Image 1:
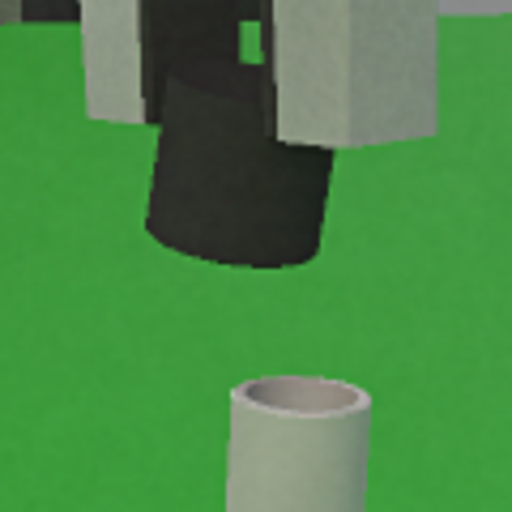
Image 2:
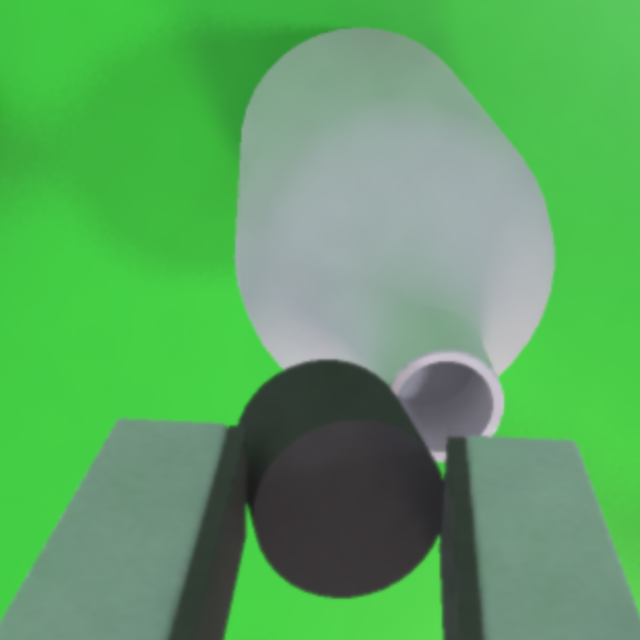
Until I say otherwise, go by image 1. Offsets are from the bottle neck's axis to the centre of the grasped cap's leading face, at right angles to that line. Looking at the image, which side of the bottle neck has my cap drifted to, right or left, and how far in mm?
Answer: Left, 7.0 mm
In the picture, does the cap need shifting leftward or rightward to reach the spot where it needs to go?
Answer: It needs shifting rightward.
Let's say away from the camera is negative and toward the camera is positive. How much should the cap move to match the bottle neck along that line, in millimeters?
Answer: +10.9 mm
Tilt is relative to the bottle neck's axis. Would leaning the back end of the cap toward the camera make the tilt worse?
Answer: Yes
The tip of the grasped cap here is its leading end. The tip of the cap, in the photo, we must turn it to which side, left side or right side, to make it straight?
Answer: right
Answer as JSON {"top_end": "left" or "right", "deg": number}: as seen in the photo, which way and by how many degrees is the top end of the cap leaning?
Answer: {"top_end": "right", "deg": 6}
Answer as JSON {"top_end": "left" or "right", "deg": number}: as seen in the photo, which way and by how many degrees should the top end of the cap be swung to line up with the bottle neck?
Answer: {"top_end": "left", "deg": 6}
